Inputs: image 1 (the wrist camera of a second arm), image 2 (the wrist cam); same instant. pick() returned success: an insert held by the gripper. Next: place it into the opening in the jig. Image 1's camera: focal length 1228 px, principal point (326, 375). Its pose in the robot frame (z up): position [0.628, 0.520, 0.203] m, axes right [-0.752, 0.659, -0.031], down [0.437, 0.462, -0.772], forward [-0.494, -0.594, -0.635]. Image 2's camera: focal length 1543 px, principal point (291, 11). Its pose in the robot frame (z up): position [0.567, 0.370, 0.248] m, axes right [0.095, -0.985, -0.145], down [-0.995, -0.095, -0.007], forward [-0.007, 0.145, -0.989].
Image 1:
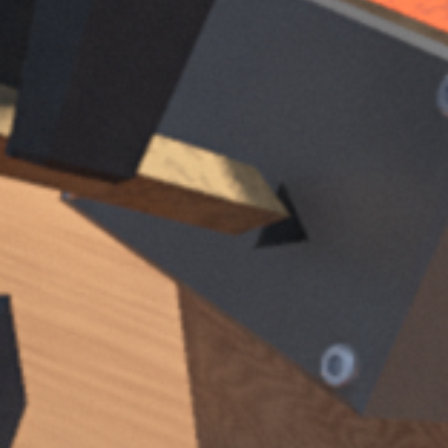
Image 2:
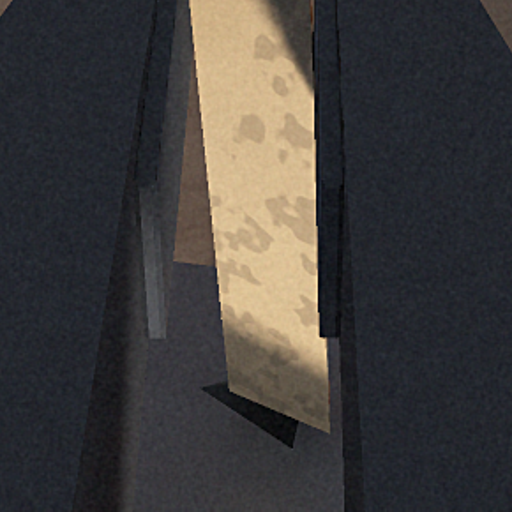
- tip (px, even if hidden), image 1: (262, 207)
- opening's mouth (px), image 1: (281, 223)
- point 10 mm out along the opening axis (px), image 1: (236, 212)
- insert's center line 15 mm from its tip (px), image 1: (196, 188)
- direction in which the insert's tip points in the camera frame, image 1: [0.60, 0.08, 0.79]
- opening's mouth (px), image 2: (268, 397)
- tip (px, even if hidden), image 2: (296, 393)
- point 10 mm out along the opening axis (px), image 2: (267, 323)
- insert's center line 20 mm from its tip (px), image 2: (286, 241)
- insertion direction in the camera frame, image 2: [0.00, 0.84, 0.55]
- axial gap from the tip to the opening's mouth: 2.2 mm
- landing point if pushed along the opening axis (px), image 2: (296, 409)
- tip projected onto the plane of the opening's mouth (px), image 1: (272, 209)
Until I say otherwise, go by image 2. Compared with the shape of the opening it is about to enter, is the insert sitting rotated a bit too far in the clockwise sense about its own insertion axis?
No
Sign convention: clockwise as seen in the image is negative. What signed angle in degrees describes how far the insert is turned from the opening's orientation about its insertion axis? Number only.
10
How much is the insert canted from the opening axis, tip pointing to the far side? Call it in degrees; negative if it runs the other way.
2
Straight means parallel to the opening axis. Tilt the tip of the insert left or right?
Left
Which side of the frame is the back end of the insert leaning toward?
Left
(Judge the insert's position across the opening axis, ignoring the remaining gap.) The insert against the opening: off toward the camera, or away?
toward the camera
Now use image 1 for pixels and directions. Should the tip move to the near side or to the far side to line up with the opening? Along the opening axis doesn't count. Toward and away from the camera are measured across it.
near side
